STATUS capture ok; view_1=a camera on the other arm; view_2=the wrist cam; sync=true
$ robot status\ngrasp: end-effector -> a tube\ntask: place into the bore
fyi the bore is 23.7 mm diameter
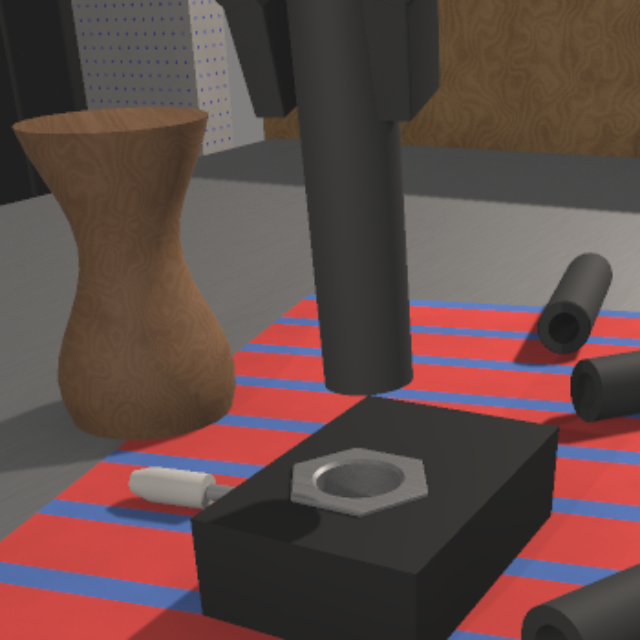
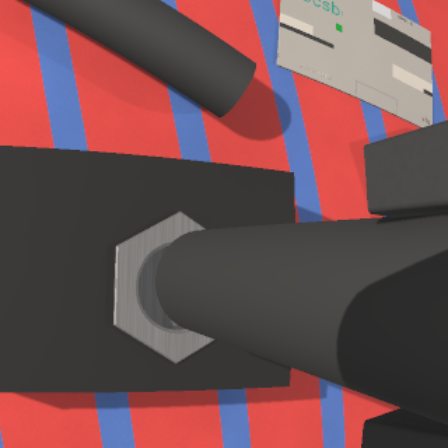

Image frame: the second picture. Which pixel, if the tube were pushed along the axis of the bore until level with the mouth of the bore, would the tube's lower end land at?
(164, 281)
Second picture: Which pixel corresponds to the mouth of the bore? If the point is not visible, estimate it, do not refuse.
(179, 287)
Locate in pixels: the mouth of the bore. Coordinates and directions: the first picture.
(358, 477)
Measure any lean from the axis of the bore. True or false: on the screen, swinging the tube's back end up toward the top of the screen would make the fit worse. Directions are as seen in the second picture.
False
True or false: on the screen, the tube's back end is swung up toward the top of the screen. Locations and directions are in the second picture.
False
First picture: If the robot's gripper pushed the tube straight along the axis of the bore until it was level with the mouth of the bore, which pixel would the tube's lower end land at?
(370, 472)
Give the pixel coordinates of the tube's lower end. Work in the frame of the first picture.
(369, 380)
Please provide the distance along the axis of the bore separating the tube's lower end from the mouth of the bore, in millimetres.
26.4 mm
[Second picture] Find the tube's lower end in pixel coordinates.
(203, 280)
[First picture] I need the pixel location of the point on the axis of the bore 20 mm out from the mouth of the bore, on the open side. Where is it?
(356, 408)
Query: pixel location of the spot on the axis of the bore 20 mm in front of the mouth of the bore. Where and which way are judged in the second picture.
(209, 287)
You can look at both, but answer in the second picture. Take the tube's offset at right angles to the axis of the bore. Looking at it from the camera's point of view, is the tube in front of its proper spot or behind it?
front
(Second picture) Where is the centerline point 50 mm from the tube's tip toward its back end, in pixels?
(334, 299)
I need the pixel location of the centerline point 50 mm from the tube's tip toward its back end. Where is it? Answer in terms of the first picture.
(353, 176)
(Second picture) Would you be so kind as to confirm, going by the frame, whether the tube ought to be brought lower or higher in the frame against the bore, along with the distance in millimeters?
Lower, 1.6 mm
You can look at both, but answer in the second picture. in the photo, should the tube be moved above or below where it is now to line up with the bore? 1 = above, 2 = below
2
